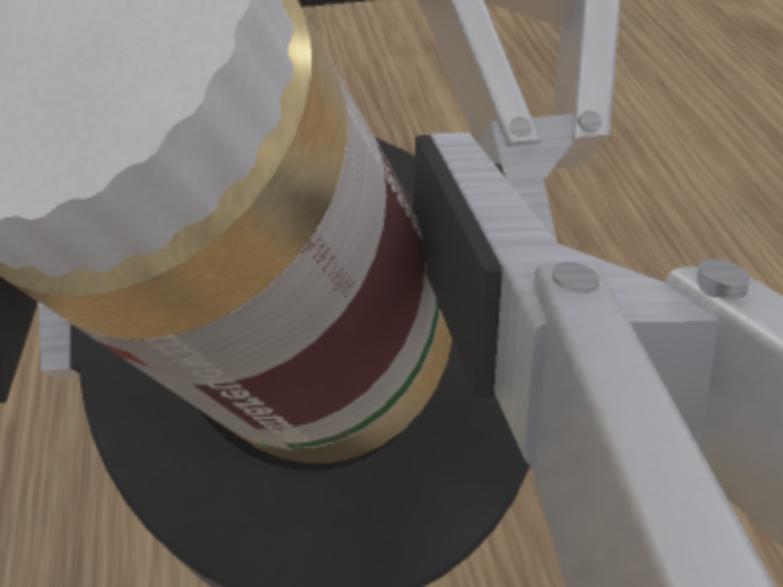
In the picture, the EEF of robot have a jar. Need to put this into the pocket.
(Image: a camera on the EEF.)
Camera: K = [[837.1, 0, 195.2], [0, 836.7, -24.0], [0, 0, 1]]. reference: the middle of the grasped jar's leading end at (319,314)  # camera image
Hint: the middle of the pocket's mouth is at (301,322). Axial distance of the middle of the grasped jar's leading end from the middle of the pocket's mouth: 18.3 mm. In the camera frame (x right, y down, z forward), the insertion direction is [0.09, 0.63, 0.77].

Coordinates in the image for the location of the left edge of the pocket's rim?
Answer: (174,306)

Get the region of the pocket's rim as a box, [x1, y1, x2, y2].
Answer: [173, 199, 434, 470]

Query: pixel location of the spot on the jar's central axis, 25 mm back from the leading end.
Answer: (267,257)

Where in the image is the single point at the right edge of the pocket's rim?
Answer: (435,339)

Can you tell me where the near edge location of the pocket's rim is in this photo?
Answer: (291,469)

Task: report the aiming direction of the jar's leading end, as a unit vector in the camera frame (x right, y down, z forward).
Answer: [0.42, 0.62, 0.67]

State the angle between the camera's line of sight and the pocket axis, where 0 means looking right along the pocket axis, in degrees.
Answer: 17

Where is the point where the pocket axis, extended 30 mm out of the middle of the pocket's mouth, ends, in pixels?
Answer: (304,266)

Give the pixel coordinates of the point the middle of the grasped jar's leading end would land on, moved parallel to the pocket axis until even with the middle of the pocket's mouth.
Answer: (316,344)

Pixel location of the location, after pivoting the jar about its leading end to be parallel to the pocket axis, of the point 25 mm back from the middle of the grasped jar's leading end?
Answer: (323,261)

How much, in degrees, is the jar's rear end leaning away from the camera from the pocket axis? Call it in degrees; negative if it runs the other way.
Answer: +1

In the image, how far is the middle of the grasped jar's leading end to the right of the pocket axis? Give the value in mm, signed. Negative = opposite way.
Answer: +3

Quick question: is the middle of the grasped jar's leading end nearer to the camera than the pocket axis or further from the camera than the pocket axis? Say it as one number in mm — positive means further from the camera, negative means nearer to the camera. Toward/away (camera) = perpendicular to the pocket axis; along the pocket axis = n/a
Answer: -4

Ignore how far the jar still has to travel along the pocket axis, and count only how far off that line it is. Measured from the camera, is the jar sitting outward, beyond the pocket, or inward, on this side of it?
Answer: Inward

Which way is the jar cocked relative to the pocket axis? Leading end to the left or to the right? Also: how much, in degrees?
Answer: 20 deg right

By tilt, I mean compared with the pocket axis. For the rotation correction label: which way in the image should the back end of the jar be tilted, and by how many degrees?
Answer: Right, 20°
